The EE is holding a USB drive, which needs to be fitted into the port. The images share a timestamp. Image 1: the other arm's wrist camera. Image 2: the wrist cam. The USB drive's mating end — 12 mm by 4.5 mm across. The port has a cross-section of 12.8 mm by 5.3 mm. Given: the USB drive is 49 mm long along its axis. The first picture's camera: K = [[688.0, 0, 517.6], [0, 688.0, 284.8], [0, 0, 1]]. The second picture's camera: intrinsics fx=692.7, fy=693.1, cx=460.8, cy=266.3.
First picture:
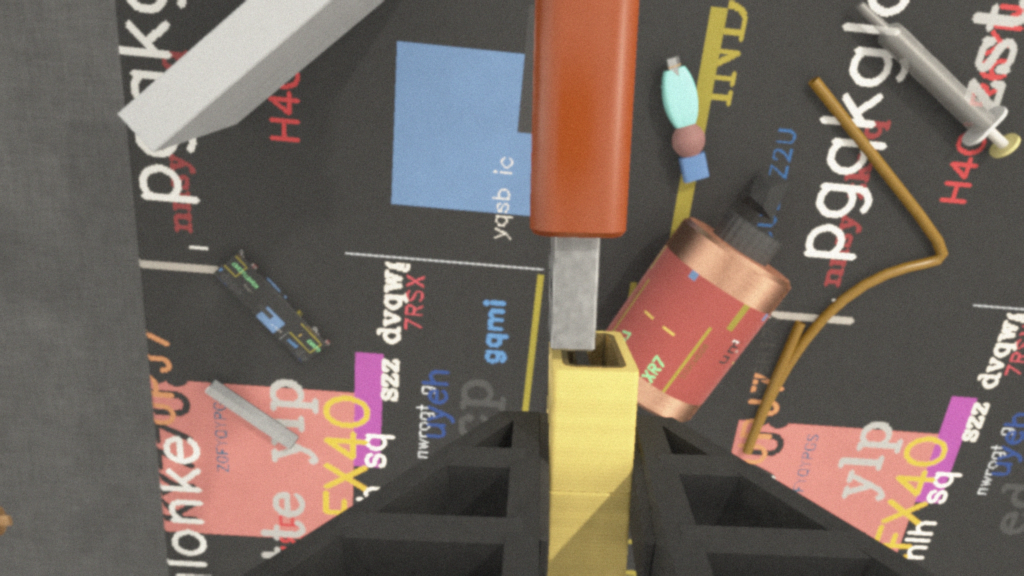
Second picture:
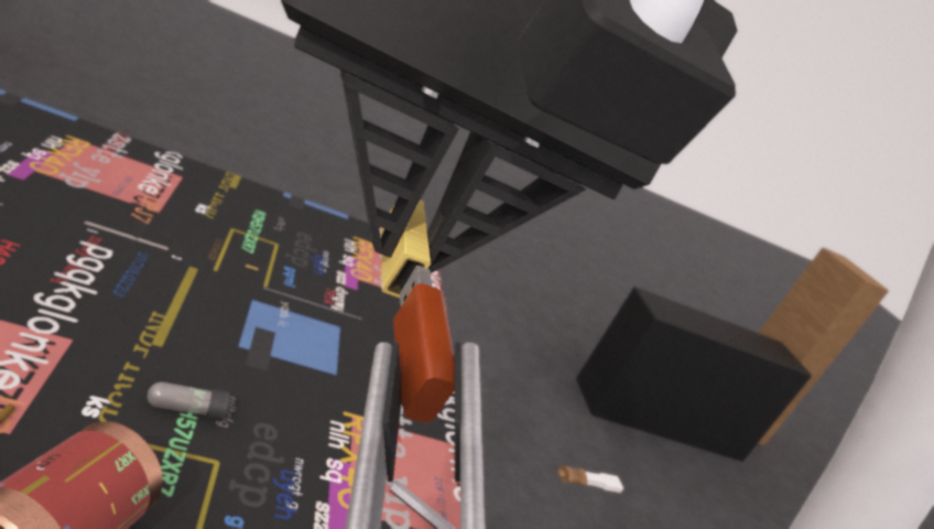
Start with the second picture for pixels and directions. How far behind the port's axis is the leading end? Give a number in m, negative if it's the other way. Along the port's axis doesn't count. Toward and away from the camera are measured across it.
0.0005

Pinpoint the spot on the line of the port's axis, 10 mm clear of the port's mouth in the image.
[407, 298]

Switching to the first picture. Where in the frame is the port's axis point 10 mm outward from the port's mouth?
[594, 260]

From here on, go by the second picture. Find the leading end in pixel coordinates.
[414, 281]

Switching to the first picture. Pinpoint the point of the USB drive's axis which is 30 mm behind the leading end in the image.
[580, 46]

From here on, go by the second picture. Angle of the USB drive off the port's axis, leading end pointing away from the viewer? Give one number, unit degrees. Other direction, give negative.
2

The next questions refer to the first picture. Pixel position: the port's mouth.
[590, 348]

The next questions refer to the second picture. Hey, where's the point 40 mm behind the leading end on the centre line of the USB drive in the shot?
[426, 375]

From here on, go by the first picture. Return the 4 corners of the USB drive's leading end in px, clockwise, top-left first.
[547, 317], [585, 318], [594, 351], [550, 350]

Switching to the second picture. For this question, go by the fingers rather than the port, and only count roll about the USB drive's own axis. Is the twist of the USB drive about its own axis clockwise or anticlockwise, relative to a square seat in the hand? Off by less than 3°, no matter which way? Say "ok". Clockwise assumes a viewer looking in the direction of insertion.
Clockwise

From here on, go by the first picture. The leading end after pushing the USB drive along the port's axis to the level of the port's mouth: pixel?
[568, 350]

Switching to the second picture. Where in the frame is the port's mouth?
[405, 277]

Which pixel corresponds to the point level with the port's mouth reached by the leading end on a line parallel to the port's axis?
[414, 277]

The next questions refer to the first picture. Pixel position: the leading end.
[569, 333]

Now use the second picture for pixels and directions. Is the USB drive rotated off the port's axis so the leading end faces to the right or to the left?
Left

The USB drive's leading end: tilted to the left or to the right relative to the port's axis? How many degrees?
Left, 2°
